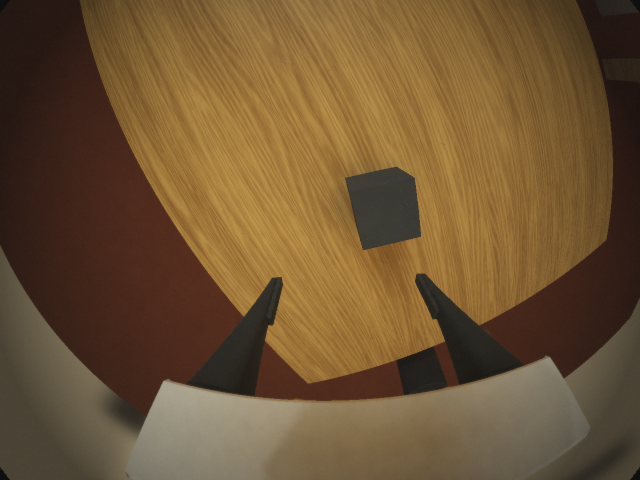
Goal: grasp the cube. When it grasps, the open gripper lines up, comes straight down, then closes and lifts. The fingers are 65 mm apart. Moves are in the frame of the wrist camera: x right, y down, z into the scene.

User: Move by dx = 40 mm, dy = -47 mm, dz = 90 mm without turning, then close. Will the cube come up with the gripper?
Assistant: Yes.
